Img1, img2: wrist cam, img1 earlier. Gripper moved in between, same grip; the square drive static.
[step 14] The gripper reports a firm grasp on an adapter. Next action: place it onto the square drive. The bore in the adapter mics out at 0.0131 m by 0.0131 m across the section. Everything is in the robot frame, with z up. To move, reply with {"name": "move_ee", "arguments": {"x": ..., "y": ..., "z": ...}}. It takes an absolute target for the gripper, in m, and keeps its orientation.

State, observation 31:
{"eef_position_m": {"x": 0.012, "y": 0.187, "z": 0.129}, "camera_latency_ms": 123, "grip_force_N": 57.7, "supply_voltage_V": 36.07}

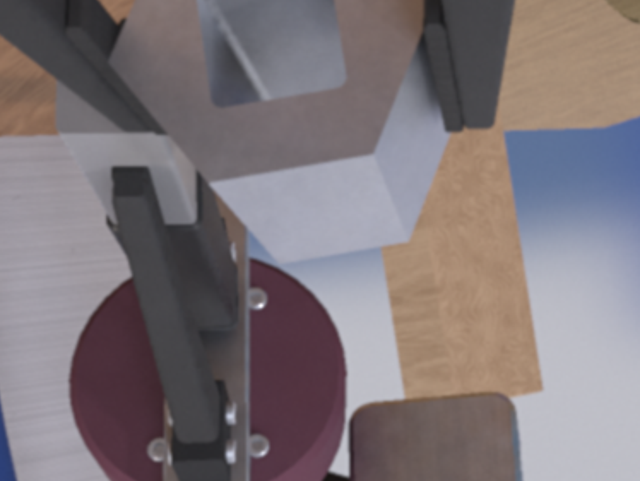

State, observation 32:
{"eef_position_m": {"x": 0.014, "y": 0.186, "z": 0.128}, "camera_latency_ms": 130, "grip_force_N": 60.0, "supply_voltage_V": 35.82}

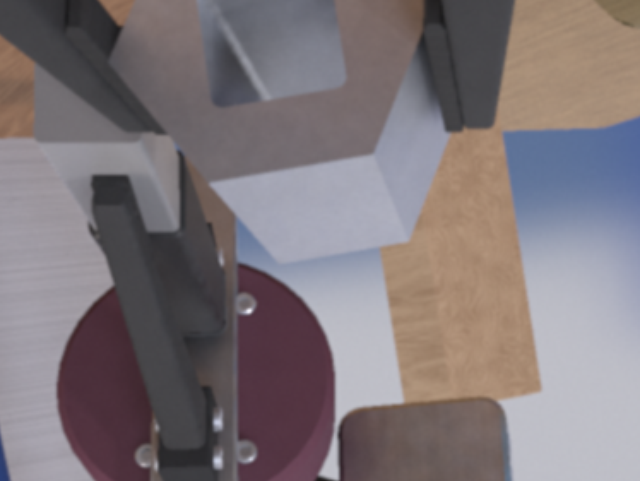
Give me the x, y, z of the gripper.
{"x": 0.014, "y": 0.186, "z": 0.128}
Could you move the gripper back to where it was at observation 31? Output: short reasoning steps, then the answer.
Now at {"x": 0.014, "y": 0.186, "z": 0.128}
Move by {"x": -0.002, "y": 0.001, "z": 0.001}
x: 0.014 - 0.002 = 0.012
y: 0.186 + 0.001 = 0.187
z: 0.128 + 0.001 = 0.129
=> {"name": "move_ee", "arguments": {"x": 0.012, "y": 0.187, "z": 0.129}}
